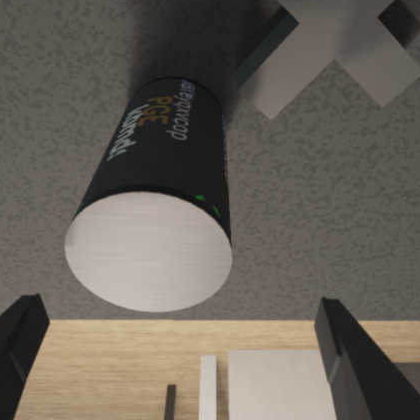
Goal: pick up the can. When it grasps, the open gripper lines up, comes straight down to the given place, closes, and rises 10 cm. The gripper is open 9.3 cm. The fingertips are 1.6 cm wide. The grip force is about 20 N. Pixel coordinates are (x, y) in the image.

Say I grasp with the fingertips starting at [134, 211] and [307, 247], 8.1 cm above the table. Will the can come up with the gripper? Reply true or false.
false
